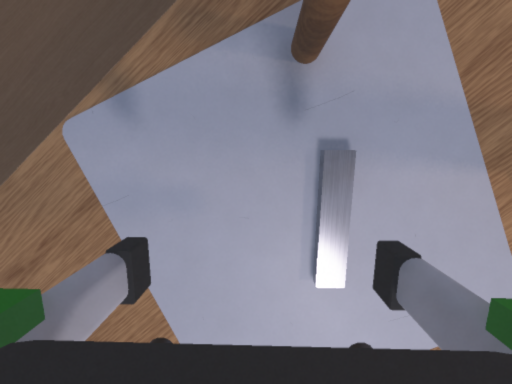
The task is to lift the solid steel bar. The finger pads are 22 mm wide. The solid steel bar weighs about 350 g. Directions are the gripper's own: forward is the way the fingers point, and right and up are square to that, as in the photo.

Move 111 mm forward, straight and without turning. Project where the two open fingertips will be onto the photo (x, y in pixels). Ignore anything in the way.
(205, 207) and (317, 208)

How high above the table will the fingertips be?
1 mm

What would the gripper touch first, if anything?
The solid steel bar
